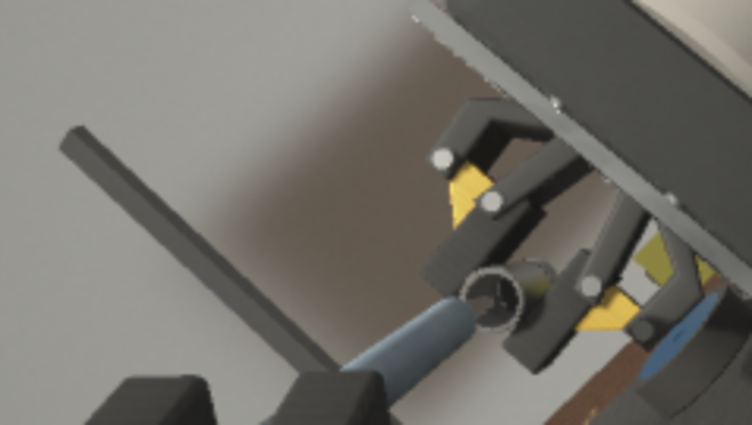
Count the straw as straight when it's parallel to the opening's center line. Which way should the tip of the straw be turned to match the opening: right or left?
Left
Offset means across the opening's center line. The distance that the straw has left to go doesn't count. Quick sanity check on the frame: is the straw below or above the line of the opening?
Below
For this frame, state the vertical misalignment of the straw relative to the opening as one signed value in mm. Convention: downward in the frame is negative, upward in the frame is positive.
-1.5 mm
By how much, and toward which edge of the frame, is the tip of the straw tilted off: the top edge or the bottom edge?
8.5° toward the top edge
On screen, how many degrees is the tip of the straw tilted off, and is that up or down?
8.5°, up
